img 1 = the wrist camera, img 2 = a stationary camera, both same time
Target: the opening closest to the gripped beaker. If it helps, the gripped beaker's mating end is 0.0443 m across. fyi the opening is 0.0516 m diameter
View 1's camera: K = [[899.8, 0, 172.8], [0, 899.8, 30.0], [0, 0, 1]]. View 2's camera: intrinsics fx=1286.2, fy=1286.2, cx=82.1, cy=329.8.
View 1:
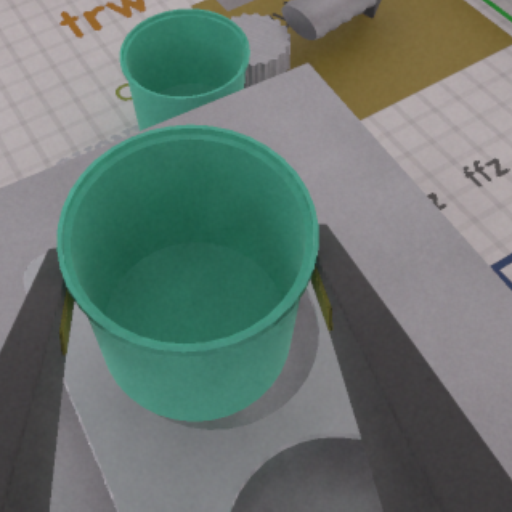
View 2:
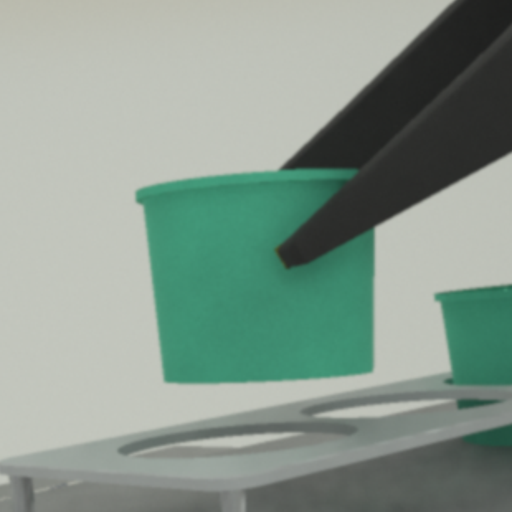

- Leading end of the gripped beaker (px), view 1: (195, 324)
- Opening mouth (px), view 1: (213, 325)
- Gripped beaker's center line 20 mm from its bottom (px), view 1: (191, 280)
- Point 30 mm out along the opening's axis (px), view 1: (208, 255)
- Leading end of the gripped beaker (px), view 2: (267, 376)
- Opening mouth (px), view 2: (236, 438)
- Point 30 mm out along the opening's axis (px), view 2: (222, 300)
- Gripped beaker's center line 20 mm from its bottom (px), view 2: (262, 282)
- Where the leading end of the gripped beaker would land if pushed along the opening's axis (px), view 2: (273, 436)
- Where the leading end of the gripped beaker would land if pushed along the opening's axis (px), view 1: (198, 352)

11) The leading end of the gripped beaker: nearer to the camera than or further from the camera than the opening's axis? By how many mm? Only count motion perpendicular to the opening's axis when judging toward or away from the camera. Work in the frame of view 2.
1 mm nearer

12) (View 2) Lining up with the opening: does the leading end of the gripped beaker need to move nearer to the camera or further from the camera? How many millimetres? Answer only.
1 mm further

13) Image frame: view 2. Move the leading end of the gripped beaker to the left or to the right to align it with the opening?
Left

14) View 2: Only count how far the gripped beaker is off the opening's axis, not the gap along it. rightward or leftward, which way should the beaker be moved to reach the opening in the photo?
leftward

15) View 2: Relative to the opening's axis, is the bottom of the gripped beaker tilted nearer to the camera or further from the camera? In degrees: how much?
1 degree nearer

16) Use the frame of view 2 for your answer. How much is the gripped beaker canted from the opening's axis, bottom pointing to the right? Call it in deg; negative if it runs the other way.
-3

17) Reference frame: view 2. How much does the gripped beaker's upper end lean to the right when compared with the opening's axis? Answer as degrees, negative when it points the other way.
+3
